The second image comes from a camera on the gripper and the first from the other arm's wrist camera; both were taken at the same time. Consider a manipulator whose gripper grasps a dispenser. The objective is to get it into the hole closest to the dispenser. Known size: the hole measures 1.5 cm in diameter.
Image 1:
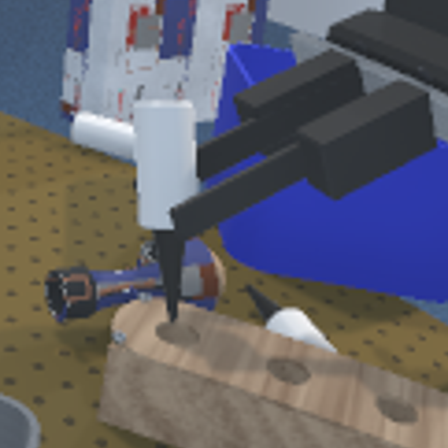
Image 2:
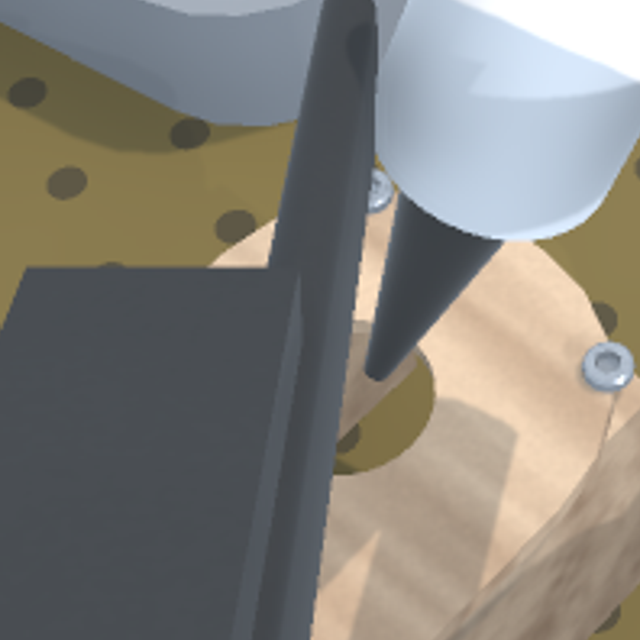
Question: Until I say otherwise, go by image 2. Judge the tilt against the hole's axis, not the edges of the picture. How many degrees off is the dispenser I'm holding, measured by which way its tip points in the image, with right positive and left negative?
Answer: -21°

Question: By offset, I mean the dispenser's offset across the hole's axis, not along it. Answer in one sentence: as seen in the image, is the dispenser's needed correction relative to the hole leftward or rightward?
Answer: Its needed correction is leftward.
